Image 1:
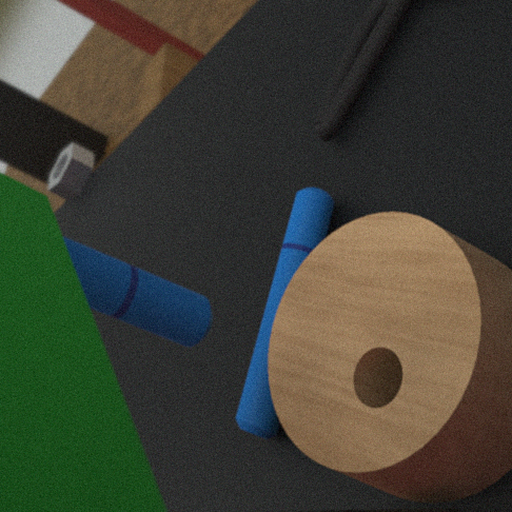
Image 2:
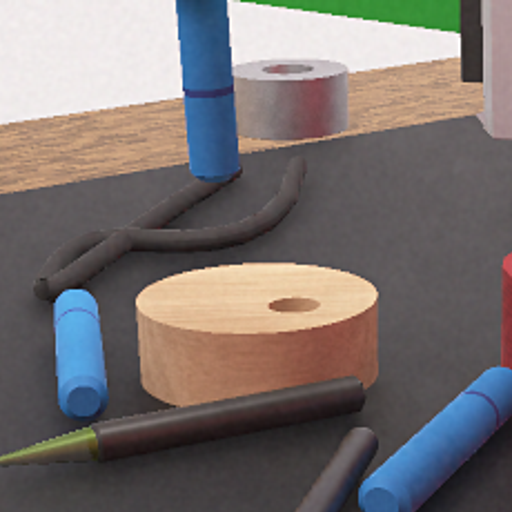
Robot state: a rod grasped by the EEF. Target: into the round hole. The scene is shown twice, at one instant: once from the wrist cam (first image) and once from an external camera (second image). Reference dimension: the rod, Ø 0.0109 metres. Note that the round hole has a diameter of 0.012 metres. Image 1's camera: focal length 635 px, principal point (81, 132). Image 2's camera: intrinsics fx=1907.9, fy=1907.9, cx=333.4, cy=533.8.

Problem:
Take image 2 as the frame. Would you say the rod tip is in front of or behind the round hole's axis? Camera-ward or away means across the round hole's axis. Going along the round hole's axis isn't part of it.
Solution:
in front
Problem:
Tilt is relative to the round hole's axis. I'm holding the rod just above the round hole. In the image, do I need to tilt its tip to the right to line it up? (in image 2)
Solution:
No
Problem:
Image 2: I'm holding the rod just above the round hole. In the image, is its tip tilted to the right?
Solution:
Yes
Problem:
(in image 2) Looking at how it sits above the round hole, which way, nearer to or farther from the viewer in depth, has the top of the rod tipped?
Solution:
Toward the viewer
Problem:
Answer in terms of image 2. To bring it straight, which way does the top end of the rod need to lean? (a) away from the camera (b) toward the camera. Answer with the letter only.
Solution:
a
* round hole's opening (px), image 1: (377, 376)
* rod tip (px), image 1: (202, 324)
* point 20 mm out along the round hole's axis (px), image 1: (299, 339)
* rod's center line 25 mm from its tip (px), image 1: (97, 280)
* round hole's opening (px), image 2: (294, 305)
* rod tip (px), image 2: (215, 178)
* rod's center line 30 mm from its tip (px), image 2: (204, 39)
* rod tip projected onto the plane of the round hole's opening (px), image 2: (221, 313)
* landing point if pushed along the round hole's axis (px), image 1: (315, 376)
